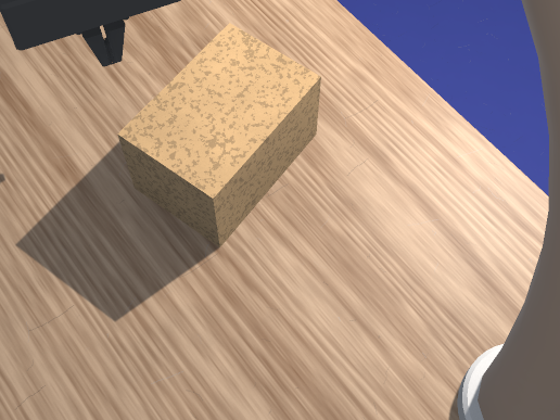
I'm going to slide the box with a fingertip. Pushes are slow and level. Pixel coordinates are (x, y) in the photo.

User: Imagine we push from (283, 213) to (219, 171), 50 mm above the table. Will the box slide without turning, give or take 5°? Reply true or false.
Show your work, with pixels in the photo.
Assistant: In the photo, it goes mostly left.
The center of mass is at (224, 134). Projected to the push's height, it's at (224, 128).
The push's line passes below the center of mass.
Pushing left, below the center of mass, turns it clockwise.
Answer: false
